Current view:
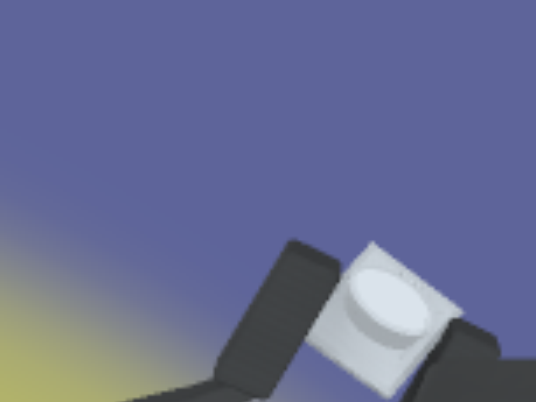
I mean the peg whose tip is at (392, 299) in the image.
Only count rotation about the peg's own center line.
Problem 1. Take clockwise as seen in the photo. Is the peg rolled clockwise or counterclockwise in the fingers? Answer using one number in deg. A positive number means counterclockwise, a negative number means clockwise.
-12.8
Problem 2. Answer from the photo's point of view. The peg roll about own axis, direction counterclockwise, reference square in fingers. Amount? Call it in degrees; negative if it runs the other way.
-12.8
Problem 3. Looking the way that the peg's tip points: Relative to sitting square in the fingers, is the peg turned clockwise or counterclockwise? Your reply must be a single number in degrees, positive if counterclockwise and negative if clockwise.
12.8
